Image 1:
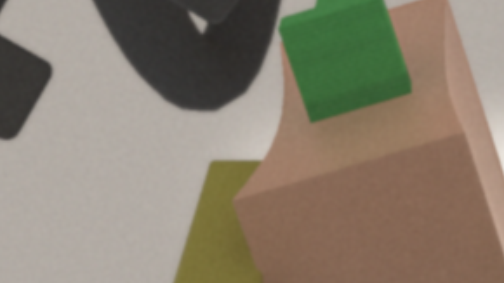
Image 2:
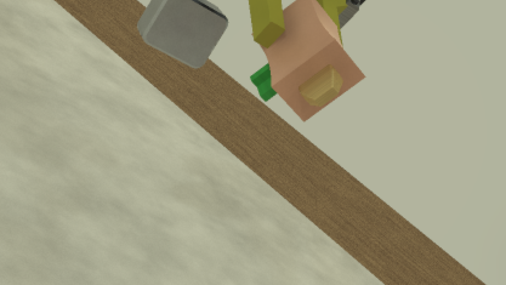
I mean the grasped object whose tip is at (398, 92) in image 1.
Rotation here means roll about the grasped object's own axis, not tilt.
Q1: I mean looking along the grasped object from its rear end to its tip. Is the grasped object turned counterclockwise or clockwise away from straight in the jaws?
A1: counterclockwise

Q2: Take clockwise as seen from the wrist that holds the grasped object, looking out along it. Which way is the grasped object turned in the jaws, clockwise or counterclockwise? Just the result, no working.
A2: counterclockwise

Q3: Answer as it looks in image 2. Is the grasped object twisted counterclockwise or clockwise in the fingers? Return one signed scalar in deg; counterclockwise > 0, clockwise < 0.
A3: -17.6

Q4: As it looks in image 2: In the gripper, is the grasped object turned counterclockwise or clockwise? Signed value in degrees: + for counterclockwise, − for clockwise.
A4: -17.6
